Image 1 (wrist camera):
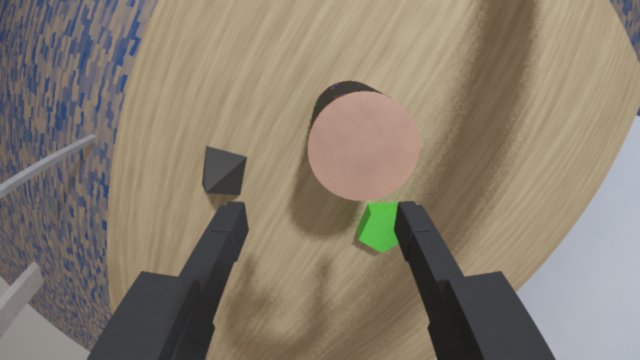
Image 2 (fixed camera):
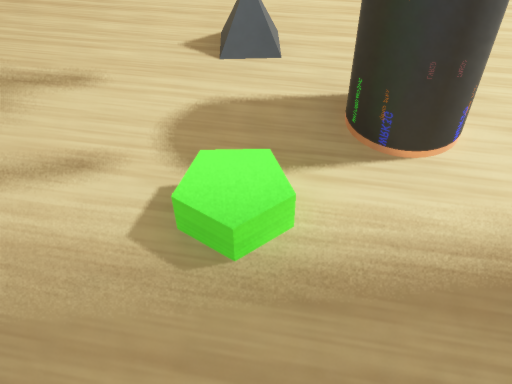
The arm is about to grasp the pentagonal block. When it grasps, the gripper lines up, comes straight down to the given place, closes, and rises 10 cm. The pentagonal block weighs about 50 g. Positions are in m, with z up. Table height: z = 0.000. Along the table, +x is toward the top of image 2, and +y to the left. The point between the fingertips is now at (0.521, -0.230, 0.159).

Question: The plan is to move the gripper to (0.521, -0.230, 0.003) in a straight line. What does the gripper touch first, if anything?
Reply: The can
